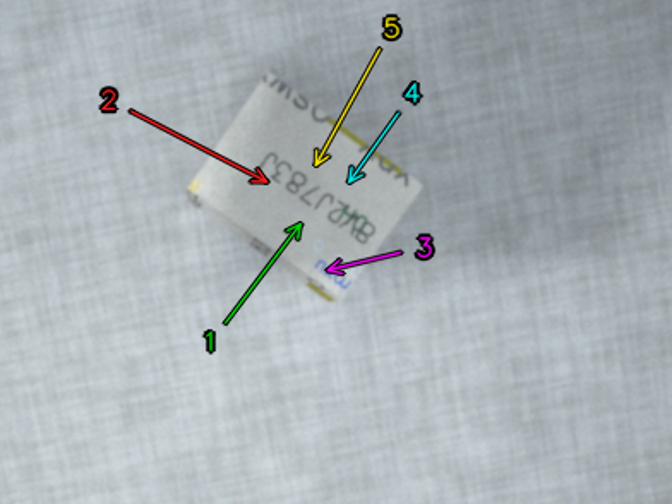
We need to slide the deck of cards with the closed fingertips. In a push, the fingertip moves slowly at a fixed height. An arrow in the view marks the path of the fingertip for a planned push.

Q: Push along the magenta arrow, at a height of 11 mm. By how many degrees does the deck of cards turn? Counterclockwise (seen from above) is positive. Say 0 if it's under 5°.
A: -24
